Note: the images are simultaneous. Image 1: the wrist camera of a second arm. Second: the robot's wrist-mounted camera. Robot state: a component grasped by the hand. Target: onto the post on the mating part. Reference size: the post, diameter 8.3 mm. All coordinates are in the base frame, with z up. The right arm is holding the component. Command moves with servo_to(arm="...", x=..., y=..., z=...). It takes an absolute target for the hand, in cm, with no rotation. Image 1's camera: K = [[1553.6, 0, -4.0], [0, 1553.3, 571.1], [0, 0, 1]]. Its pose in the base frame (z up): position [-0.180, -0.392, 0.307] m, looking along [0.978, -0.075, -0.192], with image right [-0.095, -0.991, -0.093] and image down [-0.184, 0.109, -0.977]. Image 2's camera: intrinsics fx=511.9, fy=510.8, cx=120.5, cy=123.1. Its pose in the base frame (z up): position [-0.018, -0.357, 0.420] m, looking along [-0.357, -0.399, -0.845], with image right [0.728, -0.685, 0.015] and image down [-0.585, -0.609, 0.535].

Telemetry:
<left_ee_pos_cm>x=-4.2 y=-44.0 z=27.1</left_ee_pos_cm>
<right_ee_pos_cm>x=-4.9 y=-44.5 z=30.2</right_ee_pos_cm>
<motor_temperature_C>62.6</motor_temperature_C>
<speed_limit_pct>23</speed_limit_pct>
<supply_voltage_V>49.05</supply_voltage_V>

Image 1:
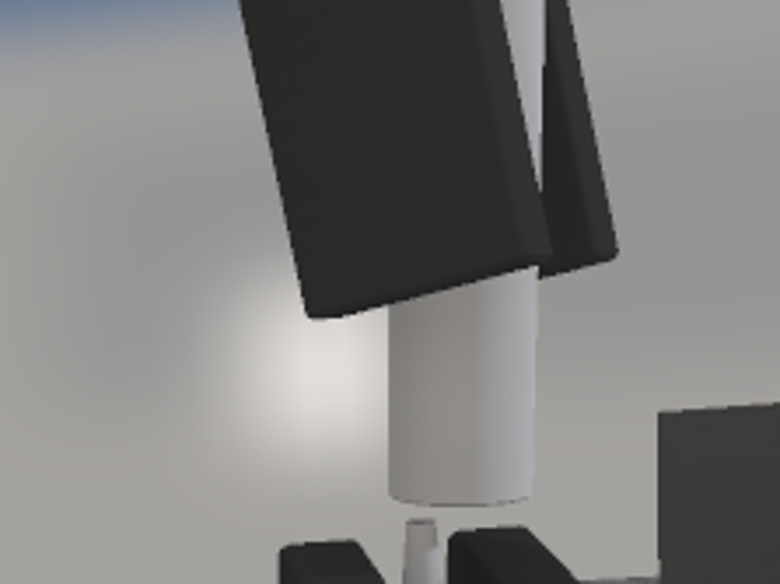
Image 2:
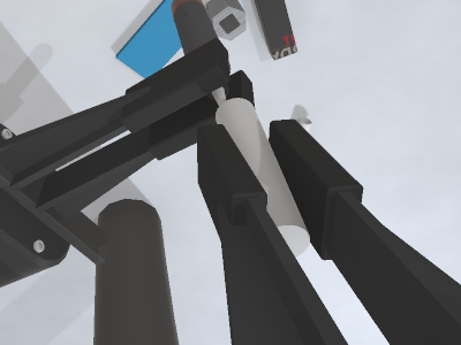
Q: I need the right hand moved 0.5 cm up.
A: servo_to(arm="right", x=-4.9, y=-44.5, z=30.7)
